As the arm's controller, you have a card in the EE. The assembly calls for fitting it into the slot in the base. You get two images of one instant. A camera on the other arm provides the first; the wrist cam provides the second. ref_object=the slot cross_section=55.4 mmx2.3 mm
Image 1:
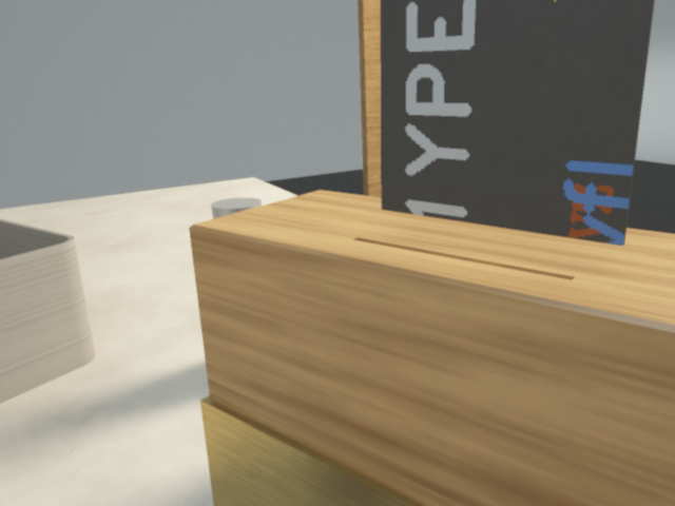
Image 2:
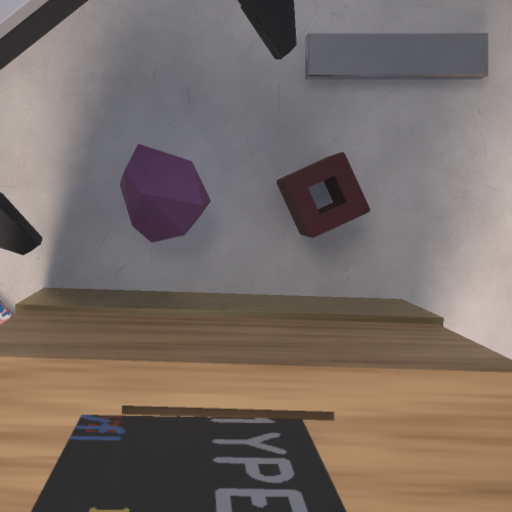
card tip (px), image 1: [487, 225]
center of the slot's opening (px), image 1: [450, 256]
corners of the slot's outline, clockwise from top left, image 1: [352, 239], [357, 237], [575, 276], [571, 280]
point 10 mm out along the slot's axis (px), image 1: [450, 213]
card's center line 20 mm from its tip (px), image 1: [492, 129]
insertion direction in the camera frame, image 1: [0.04, 0.95, 0.30]
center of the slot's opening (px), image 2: [228, 413]
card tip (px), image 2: [191, 418]
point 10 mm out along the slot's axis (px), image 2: [231, 427]
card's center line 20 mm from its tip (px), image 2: [191, 453]
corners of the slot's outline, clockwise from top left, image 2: [122, 405], [334, 411], [333, 420], [121, 414]
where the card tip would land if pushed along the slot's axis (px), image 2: [191, 405]
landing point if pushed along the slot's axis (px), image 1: [486, 265]
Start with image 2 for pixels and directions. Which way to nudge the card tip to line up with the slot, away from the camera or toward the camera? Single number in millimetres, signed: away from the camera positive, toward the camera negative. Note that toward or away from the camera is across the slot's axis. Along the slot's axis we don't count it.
+3
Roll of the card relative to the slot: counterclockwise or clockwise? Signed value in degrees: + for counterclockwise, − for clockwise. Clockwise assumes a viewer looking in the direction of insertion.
+0.9
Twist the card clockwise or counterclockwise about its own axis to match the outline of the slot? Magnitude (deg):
0.9 deg clockwise
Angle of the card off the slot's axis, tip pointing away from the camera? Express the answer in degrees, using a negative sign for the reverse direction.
-0.5
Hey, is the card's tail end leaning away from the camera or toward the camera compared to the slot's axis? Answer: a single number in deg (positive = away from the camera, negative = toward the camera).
+0.5
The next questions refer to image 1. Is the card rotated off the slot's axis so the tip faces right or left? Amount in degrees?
1.0 deg left
